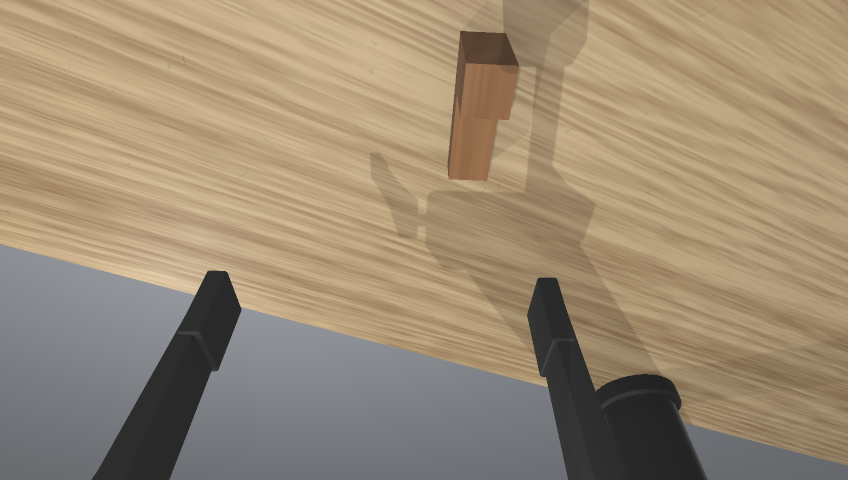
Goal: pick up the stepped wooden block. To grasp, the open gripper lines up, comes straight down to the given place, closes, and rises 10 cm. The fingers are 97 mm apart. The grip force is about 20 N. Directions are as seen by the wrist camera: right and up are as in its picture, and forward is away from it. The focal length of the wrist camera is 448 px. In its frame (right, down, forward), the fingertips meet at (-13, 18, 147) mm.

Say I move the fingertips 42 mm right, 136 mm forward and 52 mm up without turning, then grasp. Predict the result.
The fingers miss it, and close on air.
